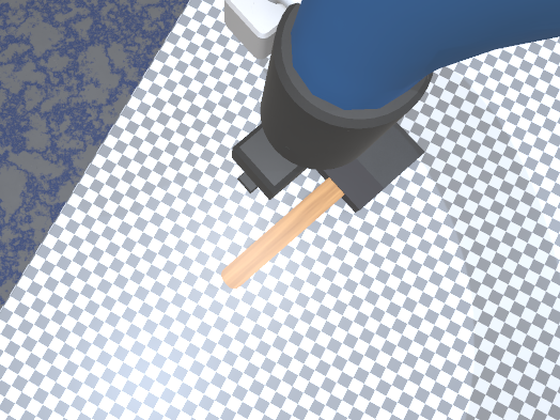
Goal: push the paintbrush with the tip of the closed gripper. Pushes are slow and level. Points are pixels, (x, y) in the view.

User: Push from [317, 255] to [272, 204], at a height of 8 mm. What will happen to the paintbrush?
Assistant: It slides, and turns clockwise by about 20° (seen from above).
